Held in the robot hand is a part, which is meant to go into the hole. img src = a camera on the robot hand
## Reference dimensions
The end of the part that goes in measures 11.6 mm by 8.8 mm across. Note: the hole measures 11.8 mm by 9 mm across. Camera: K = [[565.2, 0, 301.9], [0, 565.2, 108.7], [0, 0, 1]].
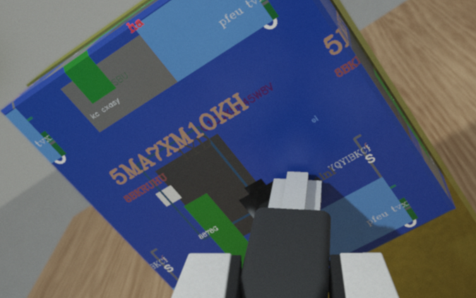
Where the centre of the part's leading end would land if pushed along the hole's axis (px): (297, 187)
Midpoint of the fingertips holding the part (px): (285, 272)
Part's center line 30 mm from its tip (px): (286, 277)
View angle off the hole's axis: 34°
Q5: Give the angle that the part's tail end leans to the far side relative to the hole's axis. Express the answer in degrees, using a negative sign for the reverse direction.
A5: +2
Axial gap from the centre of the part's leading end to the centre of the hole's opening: 1.4 mm
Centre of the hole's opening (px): (265, 199)
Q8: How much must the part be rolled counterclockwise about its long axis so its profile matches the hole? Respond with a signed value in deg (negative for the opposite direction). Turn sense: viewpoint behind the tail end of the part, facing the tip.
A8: +34
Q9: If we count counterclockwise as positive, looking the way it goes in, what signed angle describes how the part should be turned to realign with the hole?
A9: 34°
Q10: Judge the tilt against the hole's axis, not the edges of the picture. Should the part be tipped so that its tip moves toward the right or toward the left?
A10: Its tip should move toward the left.
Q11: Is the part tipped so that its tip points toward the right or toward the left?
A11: Its tip points toward the right.
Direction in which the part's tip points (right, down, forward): [0.07, -0.45, 0.89]
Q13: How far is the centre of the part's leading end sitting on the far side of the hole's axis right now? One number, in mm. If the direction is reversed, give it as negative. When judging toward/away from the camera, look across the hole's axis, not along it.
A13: -4.4
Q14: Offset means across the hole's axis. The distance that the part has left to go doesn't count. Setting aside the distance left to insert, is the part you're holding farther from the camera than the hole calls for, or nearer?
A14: Nearer
